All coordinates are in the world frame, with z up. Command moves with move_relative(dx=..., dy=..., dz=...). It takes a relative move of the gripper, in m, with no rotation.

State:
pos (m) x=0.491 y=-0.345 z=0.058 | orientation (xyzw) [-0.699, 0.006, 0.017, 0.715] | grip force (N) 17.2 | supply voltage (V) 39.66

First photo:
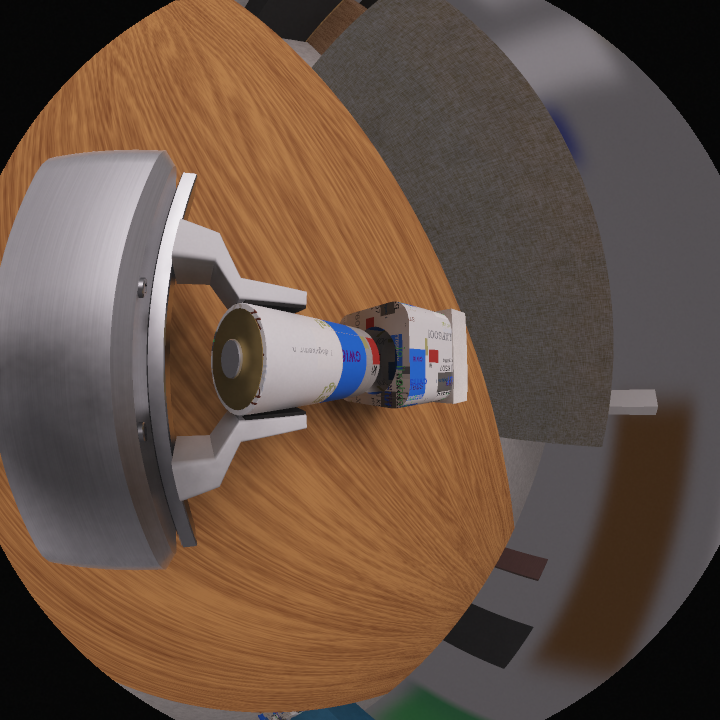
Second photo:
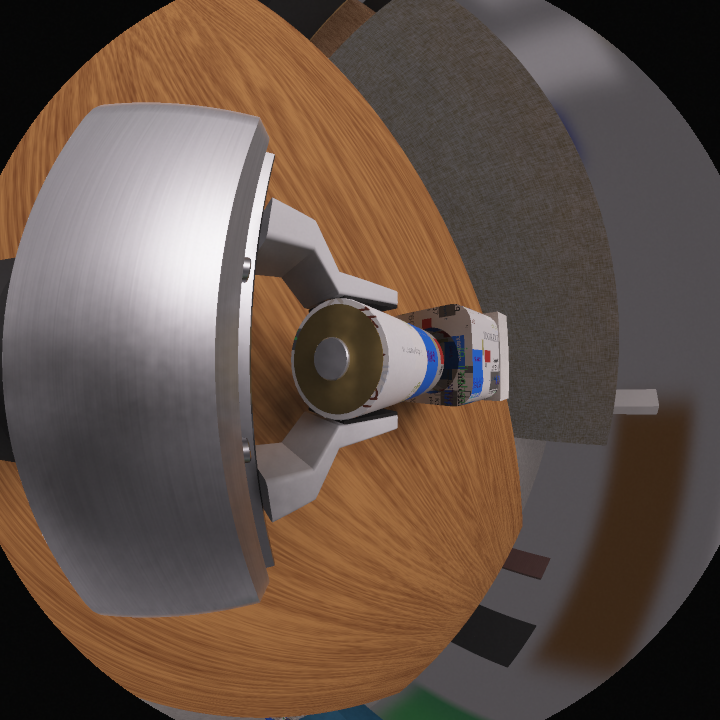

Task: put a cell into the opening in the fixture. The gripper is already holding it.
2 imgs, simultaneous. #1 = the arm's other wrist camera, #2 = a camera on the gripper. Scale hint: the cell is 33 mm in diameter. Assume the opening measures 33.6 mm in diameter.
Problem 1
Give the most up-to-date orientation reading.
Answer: [-0.699, 0.006, 0.017, 0.715]
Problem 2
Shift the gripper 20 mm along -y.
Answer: move_relative(dx=0.000, dy=-0.020, dz=0.000)
